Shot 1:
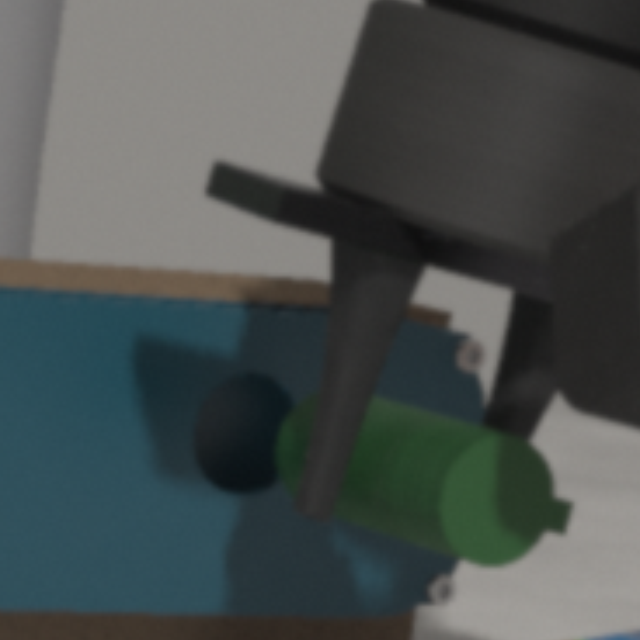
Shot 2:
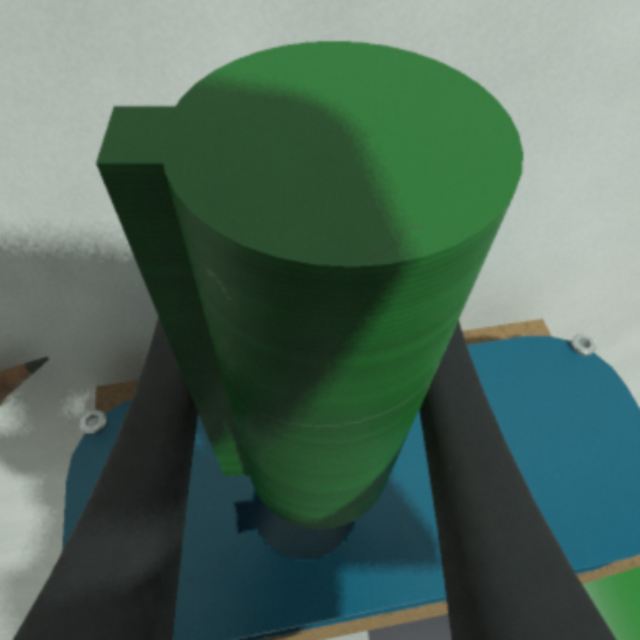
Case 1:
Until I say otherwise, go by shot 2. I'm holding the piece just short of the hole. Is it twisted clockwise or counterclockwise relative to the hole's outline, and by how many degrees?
Clockwise, 10 degrees.
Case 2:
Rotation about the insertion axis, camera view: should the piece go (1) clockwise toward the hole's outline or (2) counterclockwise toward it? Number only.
2
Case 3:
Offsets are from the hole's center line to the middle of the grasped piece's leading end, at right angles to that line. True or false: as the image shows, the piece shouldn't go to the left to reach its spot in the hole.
False
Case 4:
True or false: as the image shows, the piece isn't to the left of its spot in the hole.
True
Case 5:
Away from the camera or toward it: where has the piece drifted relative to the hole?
Toward it
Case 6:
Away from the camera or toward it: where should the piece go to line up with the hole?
Away from it
